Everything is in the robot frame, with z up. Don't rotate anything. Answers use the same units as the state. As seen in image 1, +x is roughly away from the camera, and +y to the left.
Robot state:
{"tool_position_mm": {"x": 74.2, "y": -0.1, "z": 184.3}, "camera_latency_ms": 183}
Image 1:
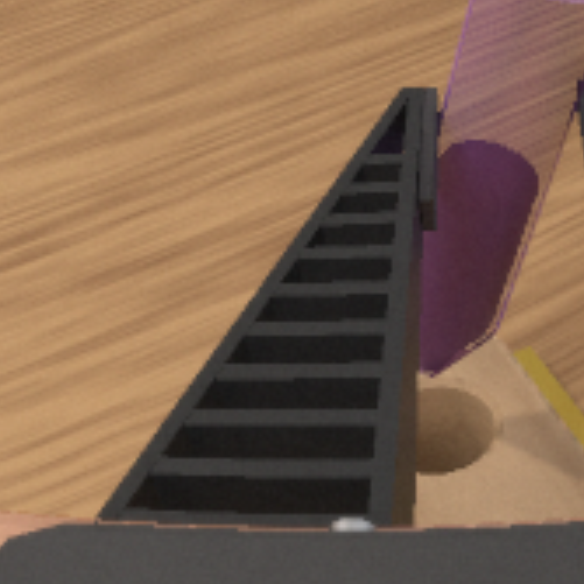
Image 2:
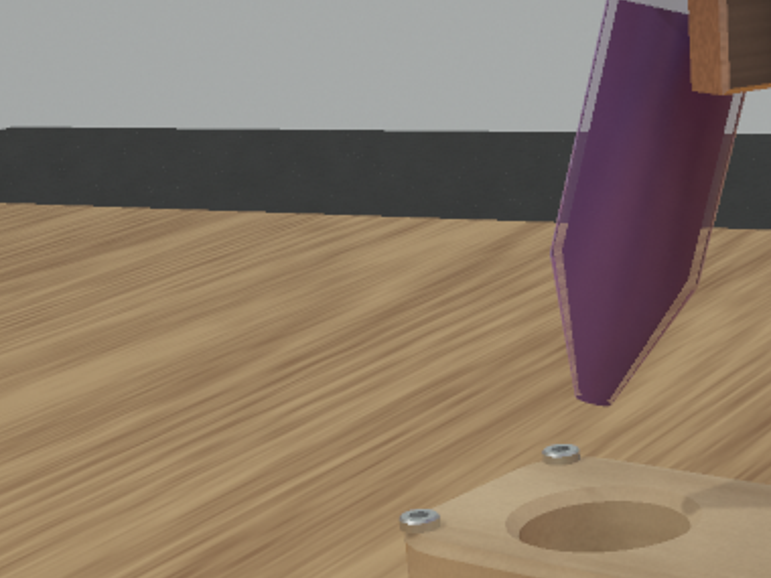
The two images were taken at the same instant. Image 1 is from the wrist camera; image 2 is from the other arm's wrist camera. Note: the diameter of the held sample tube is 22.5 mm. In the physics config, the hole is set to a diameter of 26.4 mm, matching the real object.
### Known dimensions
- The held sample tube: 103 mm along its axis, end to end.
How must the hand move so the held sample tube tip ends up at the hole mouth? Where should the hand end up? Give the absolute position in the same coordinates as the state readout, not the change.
{"x": 73.2, "y": 0.0, "z": 165.9}
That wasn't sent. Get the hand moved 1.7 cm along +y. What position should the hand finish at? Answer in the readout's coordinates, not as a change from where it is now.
{"x": 74.2, "y": 16.9, "z": 184.3}
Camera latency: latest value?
183 ms
